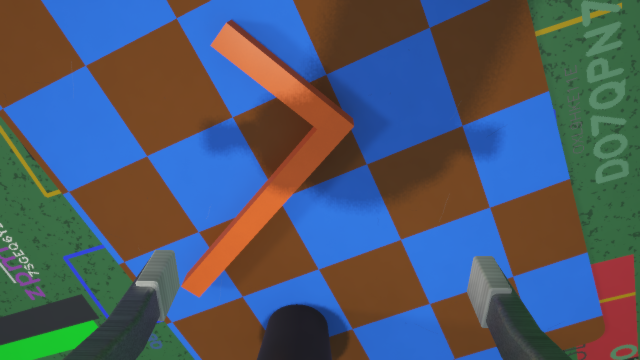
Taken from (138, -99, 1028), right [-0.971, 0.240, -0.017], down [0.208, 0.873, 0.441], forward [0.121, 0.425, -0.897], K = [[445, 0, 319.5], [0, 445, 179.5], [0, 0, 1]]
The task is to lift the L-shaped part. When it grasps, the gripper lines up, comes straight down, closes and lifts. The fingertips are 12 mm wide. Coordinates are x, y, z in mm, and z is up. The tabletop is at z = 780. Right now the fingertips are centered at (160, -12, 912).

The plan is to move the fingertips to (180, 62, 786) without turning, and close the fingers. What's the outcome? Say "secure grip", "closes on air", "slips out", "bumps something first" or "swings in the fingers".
bumps something first

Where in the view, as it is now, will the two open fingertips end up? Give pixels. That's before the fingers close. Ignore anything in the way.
(251, 244) and (395, 247)

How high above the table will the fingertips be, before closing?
6 mm

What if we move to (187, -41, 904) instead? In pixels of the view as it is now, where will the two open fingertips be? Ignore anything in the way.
(75, 195) and (369, 201)

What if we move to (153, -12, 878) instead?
(222, 211) and (464, 215)
